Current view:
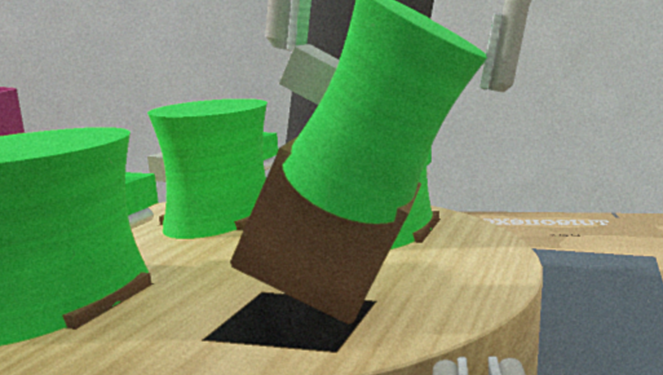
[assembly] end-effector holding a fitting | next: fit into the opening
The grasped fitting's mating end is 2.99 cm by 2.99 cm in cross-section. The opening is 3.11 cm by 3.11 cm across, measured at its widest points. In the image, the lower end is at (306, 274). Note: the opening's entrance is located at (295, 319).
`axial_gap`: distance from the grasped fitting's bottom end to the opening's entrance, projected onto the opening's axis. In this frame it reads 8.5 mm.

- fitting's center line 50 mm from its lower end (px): (396, 87)
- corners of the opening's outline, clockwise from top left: (200, 340), (261, 291), (377, 300), (337, 353)
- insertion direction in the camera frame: [-0.02, 0.94, 0.33]
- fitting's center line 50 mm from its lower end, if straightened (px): (293, 59)
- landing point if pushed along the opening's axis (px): (308, 307)
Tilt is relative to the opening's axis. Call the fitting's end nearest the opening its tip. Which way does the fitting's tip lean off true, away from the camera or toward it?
Away
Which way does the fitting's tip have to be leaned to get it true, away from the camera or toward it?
Toward
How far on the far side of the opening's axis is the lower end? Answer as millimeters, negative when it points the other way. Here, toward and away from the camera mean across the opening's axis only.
7.0
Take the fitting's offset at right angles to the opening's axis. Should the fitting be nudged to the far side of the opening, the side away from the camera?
No
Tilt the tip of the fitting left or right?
Right
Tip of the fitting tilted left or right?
Left
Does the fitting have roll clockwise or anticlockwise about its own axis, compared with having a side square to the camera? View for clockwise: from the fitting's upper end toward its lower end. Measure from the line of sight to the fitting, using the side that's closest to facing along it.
clockwise
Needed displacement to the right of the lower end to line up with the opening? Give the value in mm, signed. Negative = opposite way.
-3.1
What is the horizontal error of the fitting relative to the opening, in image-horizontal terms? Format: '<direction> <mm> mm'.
right 3.1 mm
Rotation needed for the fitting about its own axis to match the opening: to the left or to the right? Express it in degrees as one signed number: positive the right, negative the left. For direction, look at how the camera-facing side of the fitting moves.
-8
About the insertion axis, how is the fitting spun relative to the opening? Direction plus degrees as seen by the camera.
CCW 8°
